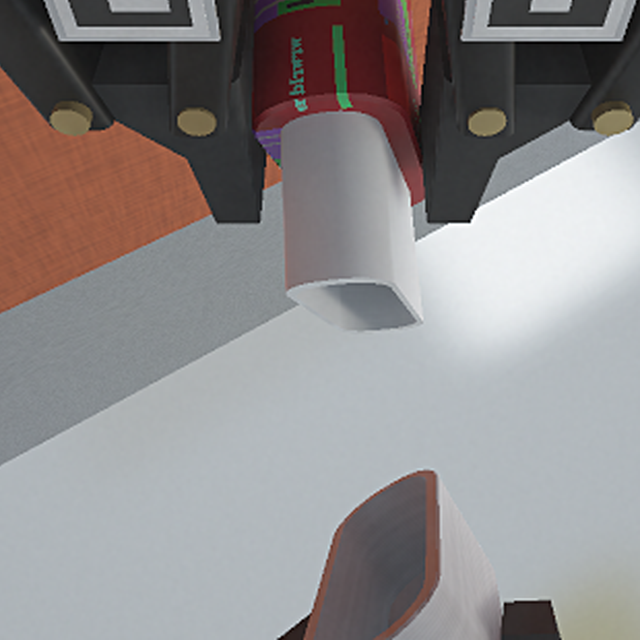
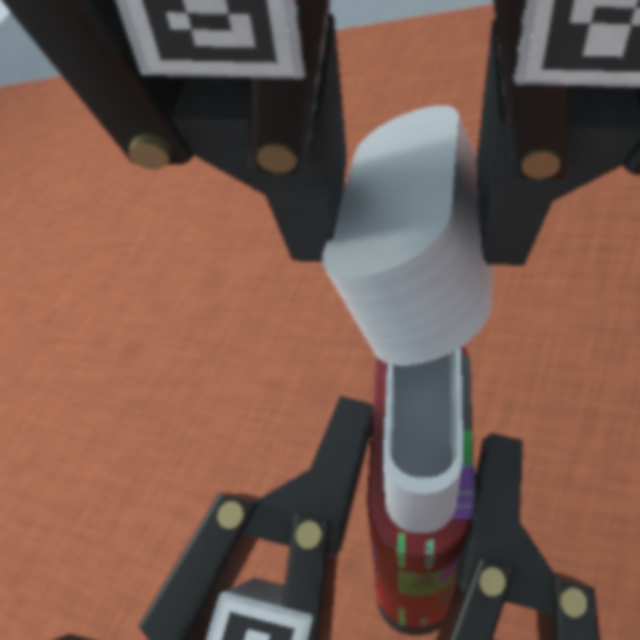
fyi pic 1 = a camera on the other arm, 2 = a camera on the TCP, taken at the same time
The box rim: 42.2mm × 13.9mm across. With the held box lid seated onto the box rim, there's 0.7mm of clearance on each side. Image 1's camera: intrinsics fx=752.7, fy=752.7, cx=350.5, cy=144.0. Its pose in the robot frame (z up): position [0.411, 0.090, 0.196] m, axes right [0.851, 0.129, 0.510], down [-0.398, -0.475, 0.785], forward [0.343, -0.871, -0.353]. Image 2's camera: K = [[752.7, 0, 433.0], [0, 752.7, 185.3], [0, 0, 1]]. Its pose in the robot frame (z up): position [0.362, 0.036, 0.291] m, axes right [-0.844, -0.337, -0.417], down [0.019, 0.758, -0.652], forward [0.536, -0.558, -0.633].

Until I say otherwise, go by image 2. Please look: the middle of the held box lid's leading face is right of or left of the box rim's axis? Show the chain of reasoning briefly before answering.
Leading end at (437, 259), box rim at (424, 378)
Gap along the axis ≈ 30.9 mm
Pushed straight on, it lands at (431, 352)
Its miss has a component of 6.3 px right
Scale that way ≈ 5.24 px/mm
Offset = 6.3 / 5.24 = 1.2 mm
Final answer: right
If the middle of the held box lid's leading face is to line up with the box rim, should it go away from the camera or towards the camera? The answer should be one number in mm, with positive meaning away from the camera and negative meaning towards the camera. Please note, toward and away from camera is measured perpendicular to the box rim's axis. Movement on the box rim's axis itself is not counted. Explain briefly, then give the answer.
Image 2: leading end at (437, 259), box rim at (424, 378)
Image 1: leading end at (377, 550), box rim at (363, 310)
Let g be the gap along the axis, d the offset away from image 2's camera, and s the offset to the right in image 2
s ≈ 1.2 mm
In image 2 it looks 18.9 mm out along the axis: 0.45 g + 0.89 d - 0.01 s = 18.9
In image 1 it looks 31.4 mm out along the axis: 0.98 g + 0.18 d + 0.02 s = 31.4
Solving: g = 31.0 mm, d = 5.6 mm
Final answer: -5.6
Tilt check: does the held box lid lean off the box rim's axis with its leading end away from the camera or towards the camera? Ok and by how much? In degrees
towards, 19°
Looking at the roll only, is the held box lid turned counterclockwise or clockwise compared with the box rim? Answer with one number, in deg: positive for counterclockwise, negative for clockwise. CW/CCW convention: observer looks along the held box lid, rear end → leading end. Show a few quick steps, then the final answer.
Across its leading end, its midline runs from (384, 275) to (492, 243)
Matched to the box rim, that would run from (384, 275) to (492, 243)
So it's rolled about 0°
Final answer: 0
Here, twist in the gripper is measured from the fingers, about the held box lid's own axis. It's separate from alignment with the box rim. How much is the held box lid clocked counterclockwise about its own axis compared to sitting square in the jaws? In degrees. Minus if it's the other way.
-4
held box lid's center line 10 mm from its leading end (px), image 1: (417, 619)
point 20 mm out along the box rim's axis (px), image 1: (374, 462)
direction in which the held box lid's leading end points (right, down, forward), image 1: [-0.52, -0.85, 0.12]
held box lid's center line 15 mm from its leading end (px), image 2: (400, 185)
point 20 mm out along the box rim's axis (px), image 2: (426, 323)
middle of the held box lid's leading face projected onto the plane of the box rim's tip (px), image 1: (360, 317)
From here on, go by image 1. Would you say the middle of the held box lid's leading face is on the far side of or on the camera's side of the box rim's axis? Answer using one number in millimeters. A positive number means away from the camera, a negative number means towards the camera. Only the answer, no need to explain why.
+5.7
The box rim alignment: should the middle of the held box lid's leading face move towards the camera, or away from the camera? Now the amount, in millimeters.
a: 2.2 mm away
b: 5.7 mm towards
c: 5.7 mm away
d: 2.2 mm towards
b
